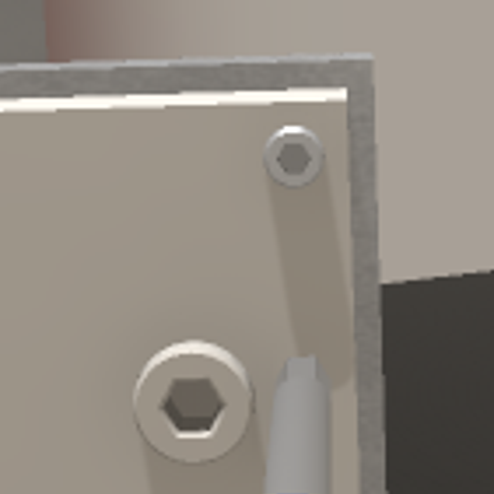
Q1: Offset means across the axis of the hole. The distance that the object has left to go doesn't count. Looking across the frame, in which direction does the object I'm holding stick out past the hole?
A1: To the right.
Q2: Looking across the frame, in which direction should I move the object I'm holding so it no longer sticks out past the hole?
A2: To the left.
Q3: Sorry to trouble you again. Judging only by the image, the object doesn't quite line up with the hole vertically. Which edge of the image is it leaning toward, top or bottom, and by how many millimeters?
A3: Top, 4 mm
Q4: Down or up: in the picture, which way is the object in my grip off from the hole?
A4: up
